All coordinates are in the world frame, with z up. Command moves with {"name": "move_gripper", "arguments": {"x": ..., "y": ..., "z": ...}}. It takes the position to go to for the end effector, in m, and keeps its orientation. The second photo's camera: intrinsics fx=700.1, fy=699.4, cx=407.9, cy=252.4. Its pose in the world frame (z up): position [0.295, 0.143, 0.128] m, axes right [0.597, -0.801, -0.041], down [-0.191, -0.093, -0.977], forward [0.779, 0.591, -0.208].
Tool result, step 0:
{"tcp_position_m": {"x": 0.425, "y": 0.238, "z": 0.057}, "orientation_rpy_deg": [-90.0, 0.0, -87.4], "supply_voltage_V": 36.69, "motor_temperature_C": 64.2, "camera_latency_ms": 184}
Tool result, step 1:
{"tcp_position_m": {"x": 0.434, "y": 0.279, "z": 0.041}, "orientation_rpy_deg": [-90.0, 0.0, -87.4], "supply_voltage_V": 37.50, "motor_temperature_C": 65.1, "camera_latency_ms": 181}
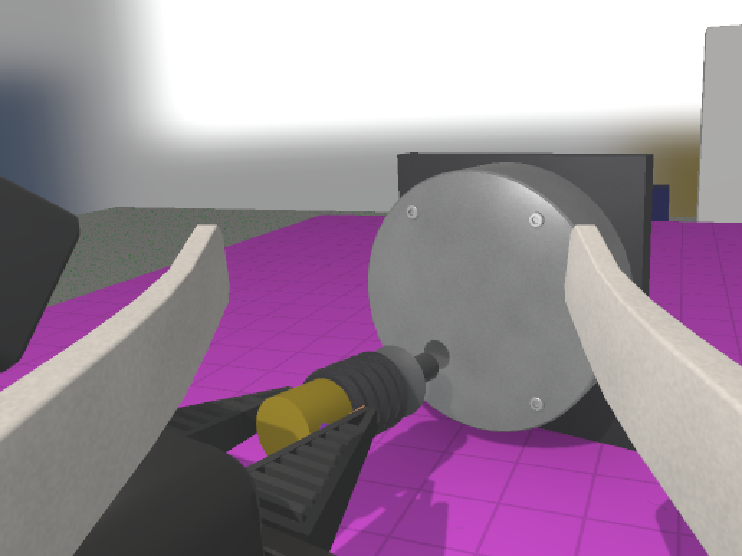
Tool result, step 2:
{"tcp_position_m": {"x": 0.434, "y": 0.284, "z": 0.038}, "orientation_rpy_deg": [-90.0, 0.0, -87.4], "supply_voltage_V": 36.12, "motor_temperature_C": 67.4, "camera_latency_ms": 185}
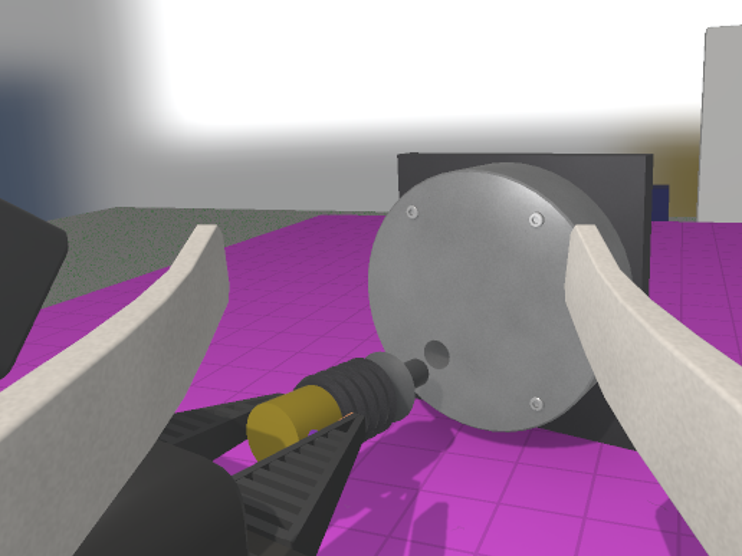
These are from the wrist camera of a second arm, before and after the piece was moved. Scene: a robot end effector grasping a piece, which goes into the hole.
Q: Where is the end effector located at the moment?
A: {"x": 0.434, "y": 0.284, "z": 0.038}
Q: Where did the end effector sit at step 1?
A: {"x": 0.434, "y": 0.279, "z": 0.041}
